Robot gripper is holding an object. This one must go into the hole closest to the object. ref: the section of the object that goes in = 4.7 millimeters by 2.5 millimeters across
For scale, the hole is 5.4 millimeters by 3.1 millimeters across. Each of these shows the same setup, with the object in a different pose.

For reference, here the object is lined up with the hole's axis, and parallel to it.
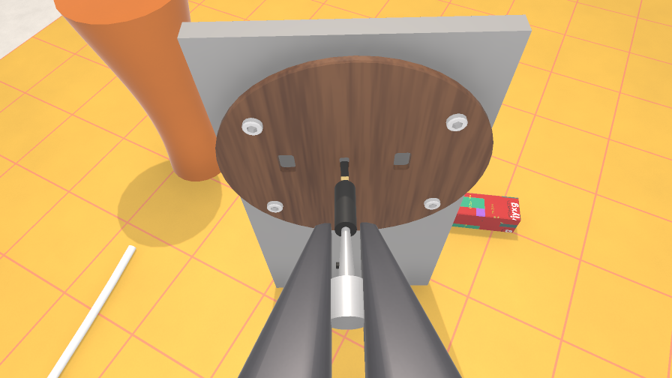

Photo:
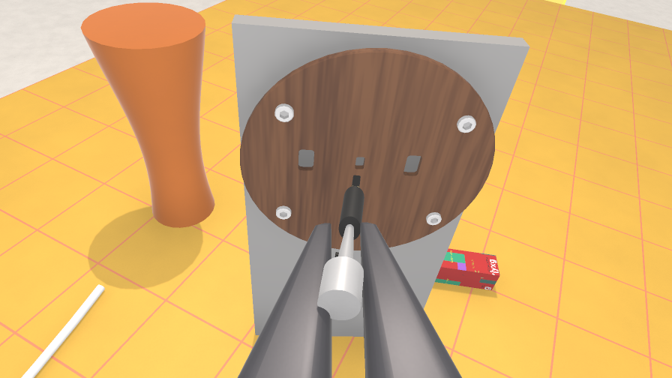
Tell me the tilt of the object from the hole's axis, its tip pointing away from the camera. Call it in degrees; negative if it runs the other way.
5

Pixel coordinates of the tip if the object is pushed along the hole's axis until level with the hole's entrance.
(355, 165)

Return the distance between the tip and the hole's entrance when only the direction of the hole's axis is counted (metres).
0.0082 m

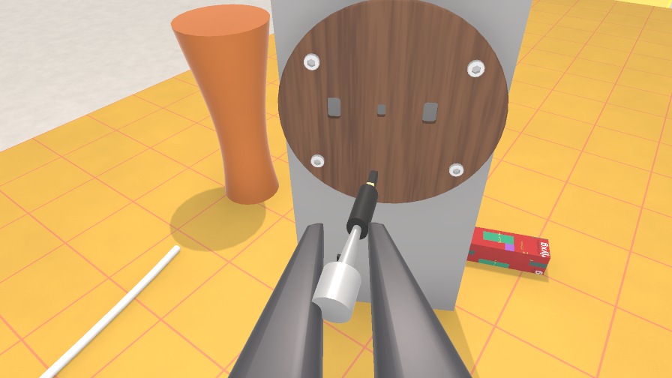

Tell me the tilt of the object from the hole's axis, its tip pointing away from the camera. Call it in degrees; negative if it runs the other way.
-6

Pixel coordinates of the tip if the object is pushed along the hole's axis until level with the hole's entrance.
(380, 119)

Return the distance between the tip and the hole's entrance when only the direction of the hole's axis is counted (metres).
0.0365 m

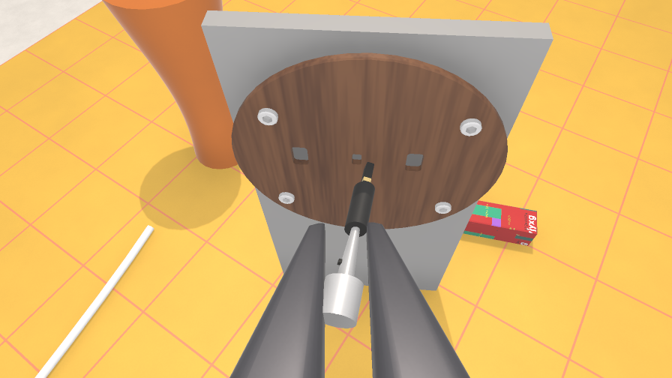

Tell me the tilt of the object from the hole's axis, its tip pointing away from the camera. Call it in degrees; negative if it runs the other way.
0

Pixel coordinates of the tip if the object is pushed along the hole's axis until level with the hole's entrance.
(369, 159)

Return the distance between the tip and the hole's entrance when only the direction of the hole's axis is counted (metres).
0.0027 m

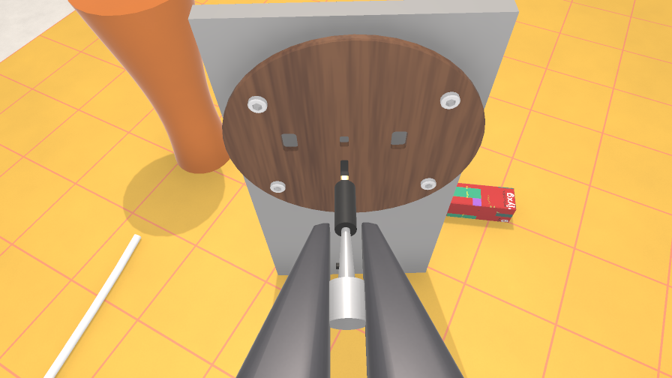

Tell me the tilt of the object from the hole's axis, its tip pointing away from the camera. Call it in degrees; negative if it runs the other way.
-2

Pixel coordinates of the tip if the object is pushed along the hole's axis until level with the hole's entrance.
(343, 136)

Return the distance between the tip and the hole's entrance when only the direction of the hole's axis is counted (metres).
0.0117 m

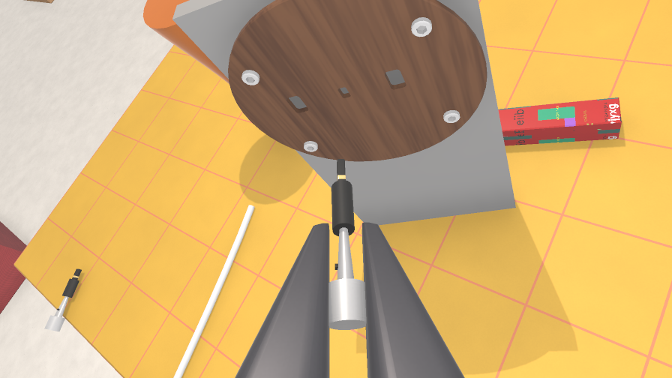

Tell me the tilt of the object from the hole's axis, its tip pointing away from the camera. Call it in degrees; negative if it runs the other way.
2

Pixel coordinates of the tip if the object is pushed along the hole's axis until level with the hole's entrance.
(344, 92)

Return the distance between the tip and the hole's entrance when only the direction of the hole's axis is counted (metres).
0.0289 m

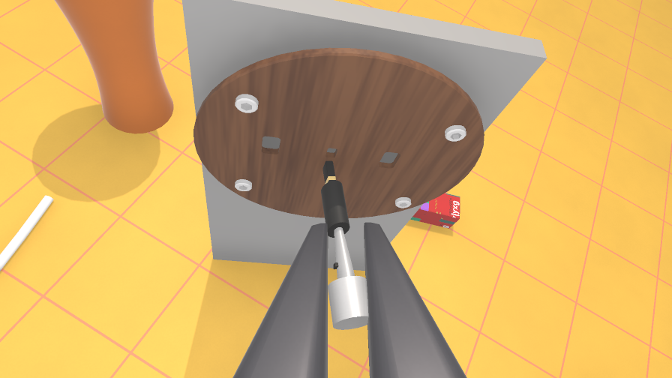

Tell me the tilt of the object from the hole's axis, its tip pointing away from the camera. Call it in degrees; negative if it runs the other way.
3

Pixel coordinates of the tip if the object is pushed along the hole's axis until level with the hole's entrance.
(327, 163)

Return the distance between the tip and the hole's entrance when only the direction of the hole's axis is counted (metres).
0.0007 m
